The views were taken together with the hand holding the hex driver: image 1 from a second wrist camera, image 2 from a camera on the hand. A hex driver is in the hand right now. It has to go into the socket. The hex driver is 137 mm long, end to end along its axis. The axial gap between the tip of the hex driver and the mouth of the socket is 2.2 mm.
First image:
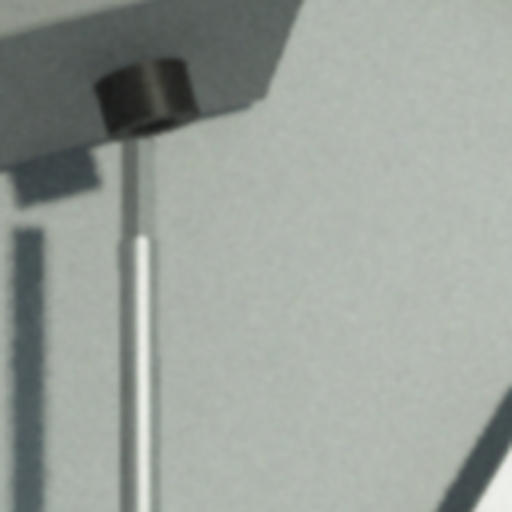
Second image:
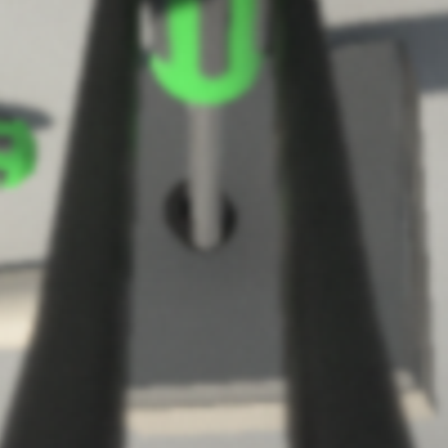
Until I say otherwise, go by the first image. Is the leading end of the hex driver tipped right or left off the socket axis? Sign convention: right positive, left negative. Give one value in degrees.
+14.7
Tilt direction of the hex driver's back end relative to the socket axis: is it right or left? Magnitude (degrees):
left, 14.7°
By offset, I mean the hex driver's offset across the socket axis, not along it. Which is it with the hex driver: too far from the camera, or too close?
Too close to the camera, 6 mm.
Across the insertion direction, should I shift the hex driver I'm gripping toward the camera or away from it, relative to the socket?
I should shift it away from the camera.
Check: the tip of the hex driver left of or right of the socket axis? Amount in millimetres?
left, 2 mm
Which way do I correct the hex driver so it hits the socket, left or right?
right
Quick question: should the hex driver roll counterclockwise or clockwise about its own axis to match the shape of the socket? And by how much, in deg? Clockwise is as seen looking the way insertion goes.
Can't tell exactly from this view: probably between 31.0° clockwise and 6.0° counterclockwise. A closer look or another angle would help.
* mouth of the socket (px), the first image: [154, 127]
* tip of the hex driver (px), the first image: [138, 141]
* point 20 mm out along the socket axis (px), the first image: [207, 314]
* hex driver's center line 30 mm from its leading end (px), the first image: [139, 446]
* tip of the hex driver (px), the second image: [206, 237]
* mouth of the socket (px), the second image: [194, 207]
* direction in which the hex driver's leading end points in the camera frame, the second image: [0.02, 0.55, 0.83]
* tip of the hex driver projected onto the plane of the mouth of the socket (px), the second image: [210, 242]
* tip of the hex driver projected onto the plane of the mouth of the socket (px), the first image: [132, 120]
